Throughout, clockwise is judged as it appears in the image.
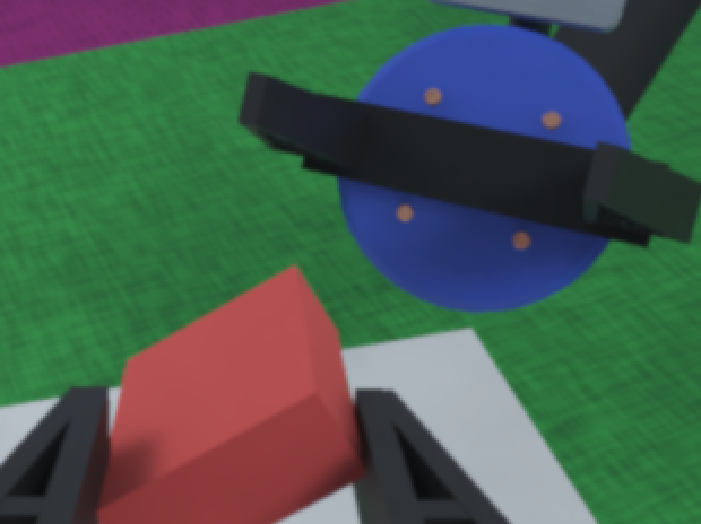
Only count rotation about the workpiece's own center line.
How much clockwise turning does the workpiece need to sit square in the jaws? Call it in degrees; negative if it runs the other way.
32
